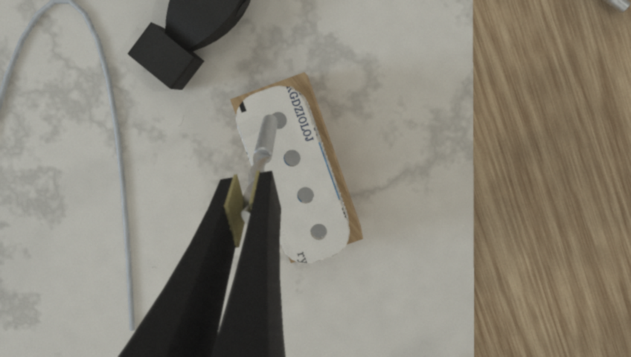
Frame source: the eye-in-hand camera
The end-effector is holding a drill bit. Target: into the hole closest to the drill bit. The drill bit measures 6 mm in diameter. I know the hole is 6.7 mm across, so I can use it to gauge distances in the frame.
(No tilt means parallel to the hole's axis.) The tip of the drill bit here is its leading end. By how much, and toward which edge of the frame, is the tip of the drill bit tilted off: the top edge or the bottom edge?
18° toward the top edge
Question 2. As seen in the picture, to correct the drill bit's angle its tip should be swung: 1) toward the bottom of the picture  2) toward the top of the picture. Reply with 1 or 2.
1
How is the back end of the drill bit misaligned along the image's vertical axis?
Tilted down
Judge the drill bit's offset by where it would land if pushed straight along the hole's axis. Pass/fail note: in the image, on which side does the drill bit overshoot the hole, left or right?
Left
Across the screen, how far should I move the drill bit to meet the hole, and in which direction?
2.3 mm to the right
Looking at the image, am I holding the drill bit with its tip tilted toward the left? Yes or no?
Yes
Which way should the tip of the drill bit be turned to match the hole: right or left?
Right
